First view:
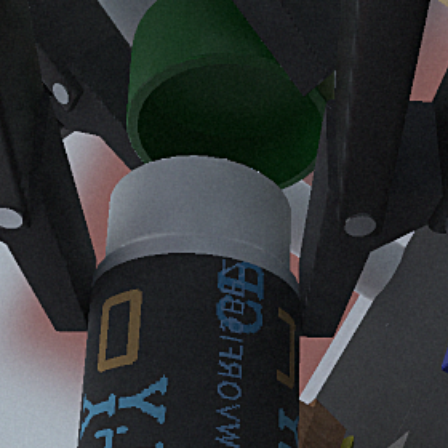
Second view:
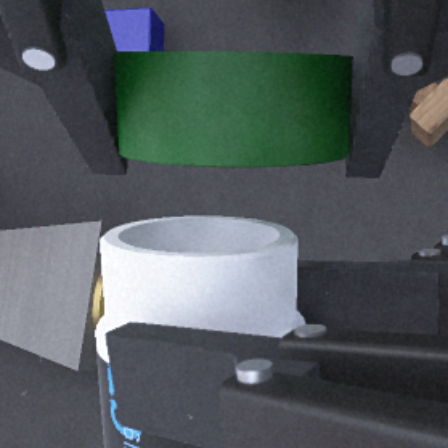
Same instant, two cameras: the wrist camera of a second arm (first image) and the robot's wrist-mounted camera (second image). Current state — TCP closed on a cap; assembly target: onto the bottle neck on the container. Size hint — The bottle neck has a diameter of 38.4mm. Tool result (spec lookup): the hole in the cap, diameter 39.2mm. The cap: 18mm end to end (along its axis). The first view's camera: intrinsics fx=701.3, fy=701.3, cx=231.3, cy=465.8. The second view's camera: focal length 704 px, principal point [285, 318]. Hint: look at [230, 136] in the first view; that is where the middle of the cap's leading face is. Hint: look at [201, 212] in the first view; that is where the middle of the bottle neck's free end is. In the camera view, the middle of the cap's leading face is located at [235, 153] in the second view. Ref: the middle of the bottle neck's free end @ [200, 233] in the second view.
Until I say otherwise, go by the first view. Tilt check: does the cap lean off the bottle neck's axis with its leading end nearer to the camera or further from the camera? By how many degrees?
0°
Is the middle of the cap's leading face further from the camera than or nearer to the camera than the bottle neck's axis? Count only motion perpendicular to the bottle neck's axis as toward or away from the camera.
Nearer
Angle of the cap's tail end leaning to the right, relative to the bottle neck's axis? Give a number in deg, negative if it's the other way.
0
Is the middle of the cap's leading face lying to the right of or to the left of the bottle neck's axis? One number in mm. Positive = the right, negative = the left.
5
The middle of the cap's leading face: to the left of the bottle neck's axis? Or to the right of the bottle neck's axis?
Right
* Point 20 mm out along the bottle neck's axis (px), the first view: [205, 131]
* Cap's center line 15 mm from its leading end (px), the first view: [232, 76]
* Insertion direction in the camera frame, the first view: [-0.04, 0.97, -0.23]
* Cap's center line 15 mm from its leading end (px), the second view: [234, 70]
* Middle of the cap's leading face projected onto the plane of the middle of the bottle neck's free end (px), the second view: [236, 231]
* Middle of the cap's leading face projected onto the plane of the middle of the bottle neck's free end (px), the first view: [227, 200]
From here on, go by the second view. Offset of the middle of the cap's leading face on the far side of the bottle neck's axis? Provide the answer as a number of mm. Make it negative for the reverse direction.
2
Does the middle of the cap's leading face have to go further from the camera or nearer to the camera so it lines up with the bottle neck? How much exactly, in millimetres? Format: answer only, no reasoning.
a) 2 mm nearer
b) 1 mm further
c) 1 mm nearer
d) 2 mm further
a
